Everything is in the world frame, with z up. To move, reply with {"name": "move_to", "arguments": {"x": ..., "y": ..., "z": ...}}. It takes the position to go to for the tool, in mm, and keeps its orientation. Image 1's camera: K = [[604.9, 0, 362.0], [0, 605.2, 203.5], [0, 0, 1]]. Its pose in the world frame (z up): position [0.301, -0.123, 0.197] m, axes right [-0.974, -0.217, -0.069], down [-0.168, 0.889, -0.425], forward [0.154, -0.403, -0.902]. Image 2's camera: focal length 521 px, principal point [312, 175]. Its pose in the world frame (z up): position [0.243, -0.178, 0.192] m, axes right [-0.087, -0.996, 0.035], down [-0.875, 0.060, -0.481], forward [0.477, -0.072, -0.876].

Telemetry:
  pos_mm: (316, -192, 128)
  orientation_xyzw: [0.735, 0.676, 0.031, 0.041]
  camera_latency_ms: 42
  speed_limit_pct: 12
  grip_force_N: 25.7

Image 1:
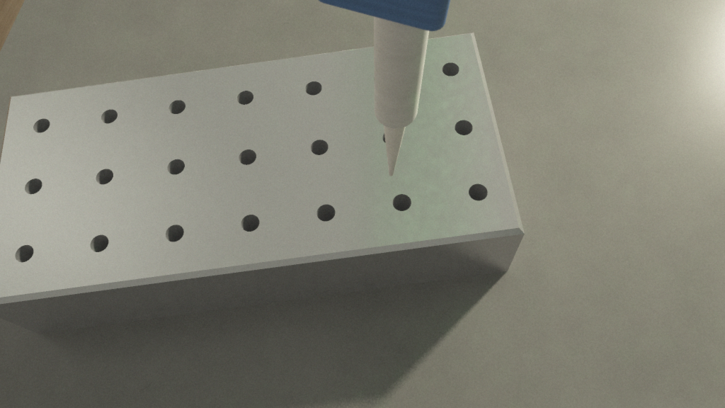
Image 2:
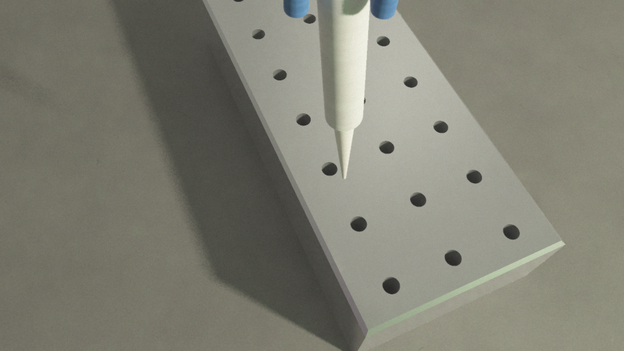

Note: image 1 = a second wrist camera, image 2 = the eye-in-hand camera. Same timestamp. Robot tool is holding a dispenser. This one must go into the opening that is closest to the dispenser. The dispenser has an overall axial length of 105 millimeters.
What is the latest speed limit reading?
12%

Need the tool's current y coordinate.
-192

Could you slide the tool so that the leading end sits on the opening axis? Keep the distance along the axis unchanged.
{"name": "move_to", "arguments": {"x": 315, "y": -201, "z": 128}}
